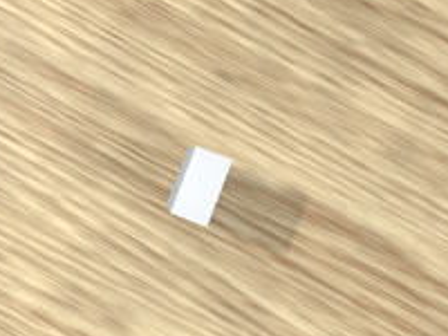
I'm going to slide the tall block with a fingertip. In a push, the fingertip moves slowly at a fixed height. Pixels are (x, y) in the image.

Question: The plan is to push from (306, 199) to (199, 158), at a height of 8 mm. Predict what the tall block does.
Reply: It slides, and turns counterclockwise by about 40° (seen from above).
